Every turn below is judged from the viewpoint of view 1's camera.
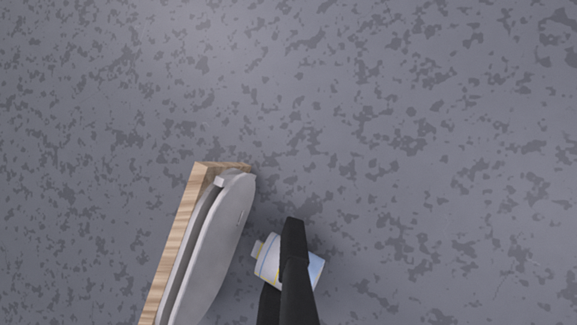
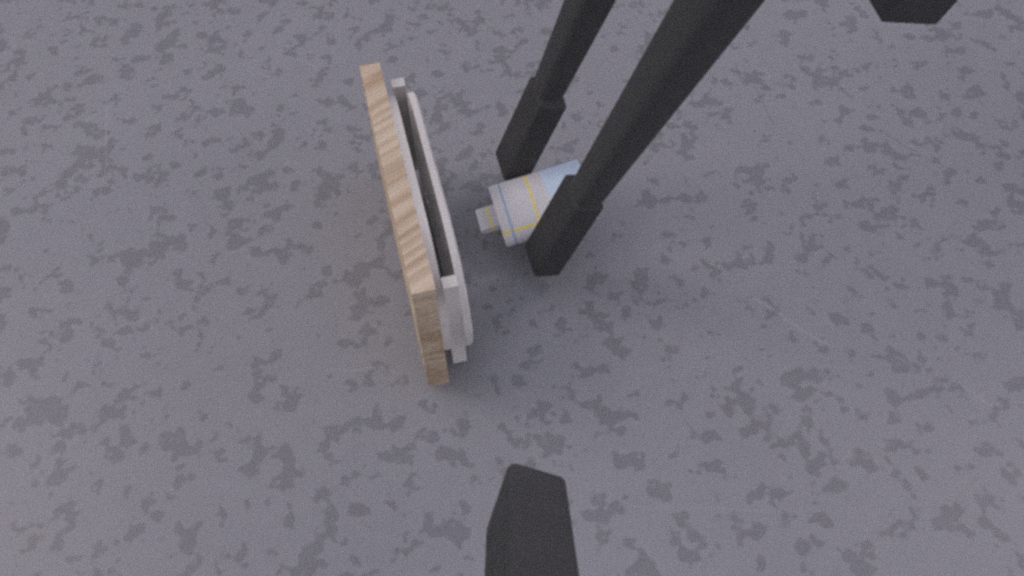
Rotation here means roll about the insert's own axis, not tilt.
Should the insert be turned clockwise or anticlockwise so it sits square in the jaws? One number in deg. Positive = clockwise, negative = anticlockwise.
-8.4
